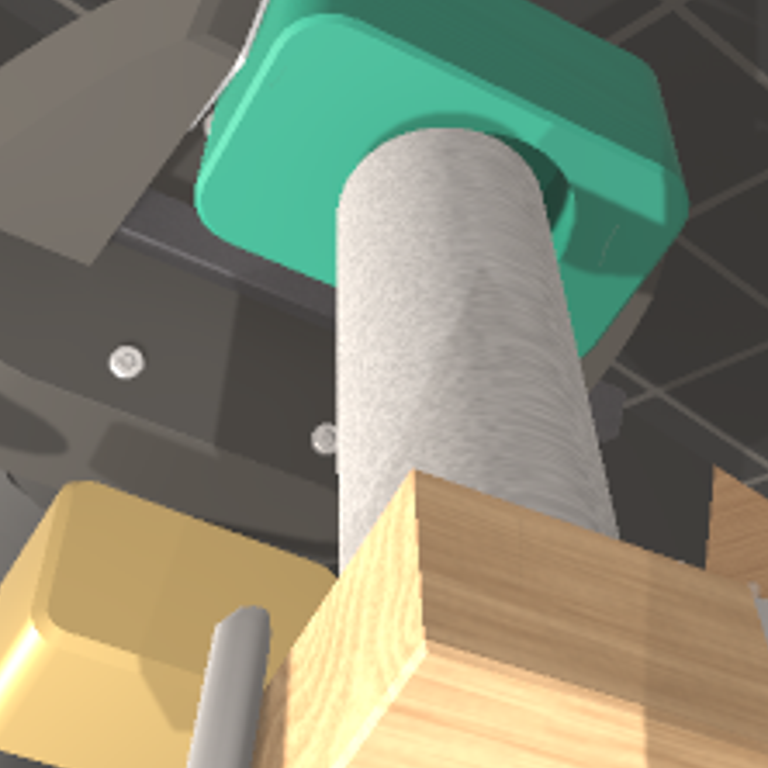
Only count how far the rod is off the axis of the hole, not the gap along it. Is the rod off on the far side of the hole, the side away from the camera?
No

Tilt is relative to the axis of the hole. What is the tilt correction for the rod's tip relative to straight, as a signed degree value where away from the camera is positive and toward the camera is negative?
-1.5°

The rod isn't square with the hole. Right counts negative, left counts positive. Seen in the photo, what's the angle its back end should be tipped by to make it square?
3.1°

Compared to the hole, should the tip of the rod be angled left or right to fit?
Right.

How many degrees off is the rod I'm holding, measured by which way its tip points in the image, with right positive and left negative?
-3.1°

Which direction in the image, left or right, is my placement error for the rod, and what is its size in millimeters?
Left, 4.1 mm

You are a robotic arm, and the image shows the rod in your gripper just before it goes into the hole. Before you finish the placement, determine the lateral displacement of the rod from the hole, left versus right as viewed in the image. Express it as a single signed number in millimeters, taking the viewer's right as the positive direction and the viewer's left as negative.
-4.1 mm

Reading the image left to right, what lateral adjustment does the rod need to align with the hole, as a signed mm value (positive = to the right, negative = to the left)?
+4.1 mm
